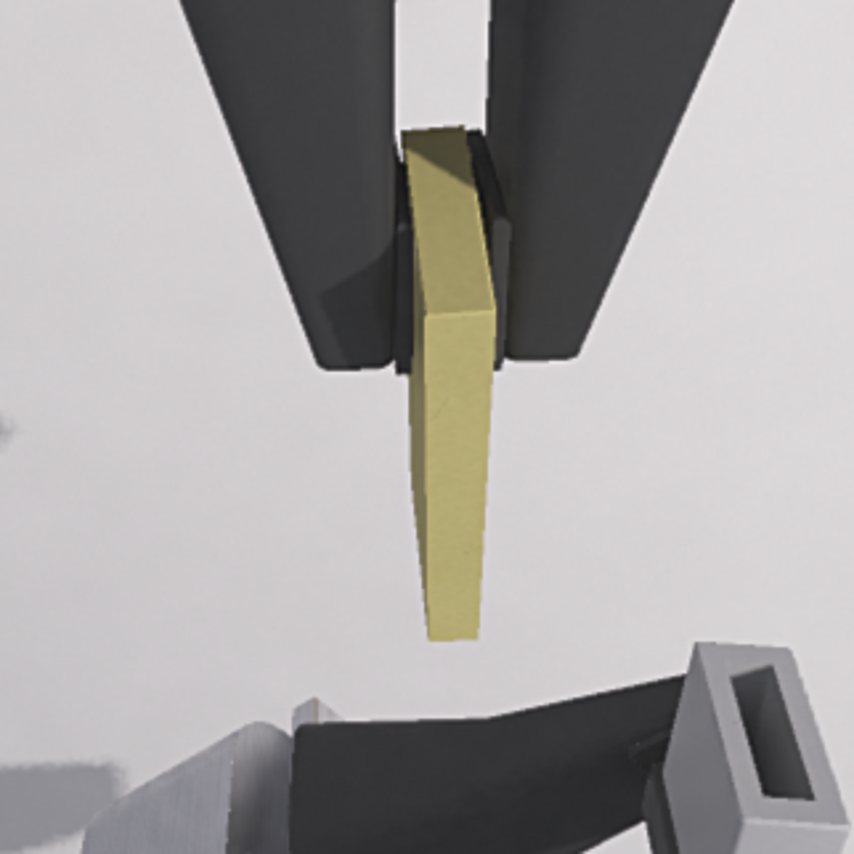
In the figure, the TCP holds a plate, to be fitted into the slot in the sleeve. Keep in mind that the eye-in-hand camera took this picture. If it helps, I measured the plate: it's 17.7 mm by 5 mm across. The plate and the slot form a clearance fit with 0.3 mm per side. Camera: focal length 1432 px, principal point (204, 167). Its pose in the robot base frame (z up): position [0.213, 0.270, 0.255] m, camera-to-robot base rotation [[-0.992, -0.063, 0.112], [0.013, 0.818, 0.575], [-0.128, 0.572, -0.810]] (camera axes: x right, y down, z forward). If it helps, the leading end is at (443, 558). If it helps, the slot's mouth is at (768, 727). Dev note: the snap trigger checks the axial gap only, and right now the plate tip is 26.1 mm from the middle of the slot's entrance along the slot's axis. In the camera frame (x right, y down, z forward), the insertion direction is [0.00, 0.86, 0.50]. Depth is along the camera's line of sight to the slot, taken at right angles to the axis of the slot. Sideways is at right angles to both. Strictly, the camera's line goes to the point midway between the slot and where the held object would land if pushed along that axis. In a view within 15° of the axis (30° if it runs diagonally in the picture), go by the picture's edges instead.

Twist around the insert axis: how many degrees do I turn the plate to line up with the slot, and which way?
4°, clockwise

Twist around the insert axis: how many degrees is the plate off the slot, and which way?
4°, counterclockwise

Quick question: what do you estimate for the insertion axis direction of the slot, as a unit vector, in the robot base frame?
[0.00, 1.00, 0.09]

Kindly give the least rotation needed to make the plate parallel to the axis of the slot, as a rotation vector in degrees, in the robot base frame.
[20, 0, -5]

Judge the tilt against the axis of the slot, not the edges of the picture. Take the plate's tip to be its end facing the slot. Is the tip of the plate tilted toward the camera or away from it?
away

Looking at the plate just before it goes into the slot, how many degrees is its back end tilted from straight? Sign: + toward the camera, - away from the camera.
+20°

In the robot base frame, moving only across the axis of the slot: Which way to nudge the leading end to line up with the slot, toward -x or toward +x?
-x

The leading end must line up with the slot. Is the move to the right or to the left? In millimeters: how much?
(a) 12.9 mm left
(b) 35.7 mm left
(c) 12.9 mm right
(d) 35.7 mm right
d

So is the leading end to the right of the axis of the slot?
no
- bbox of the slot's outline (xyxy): [724, 660, 816, 801]
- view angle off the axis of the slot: 43 deg
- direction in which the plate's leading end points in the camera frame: [0.12, 0.65, 0.75]
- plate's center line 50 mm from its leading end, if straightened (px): (491, 132)
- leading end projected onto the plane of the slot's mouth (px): (424, 727)
